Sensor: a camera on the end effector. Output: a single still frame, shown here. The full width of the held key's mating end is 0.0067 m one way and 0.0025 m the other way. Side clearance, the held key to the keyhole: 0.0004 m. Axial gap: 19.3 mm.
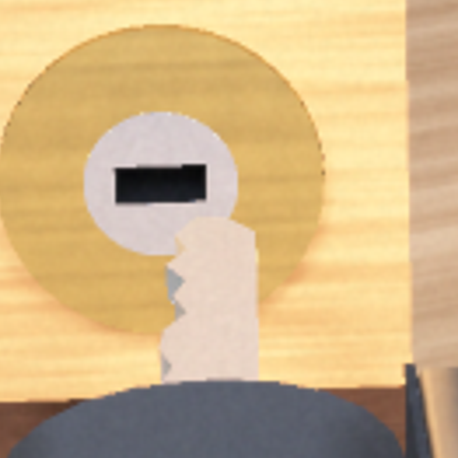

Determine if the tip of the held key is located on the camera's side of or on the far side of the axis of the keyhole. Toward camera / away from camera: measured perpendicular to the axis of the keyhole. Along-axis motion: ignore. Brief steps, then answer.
Tip at [210, 232], keyhole at [160, 184]
Gap along the axis ≈ 19.3 mm
Pushed straight in, it lands at [212, 133]
Its miss has a component of 53.6 px towards the camera
Scale that way ≈ 11.43 px/mm
Offset = 53.6 / 11.43 = 4.7 mm
So: camera's side

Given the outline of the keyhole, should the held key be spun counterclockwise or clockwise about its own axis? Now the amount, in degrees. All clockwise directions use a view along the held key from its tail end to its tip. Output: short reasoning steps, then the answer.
Across its tip, its midline runs from [196, 233] to [223, 231]
Matched to the keyhole, that would run from [196, 233] to [223, 231]
So it's rolled about 0°
So: 0°

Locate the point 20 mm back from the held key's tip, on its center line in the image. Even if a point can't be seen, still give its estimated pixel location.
[206, 360]

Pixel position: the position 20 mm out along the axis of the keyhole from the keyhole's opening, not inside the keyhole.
[151, 293]

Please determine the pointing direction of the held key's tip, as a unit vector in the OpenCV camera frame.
[-0.04, -0.25, 0.97]

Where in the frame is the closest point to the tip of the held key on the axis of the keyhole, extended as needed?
[152, 288]
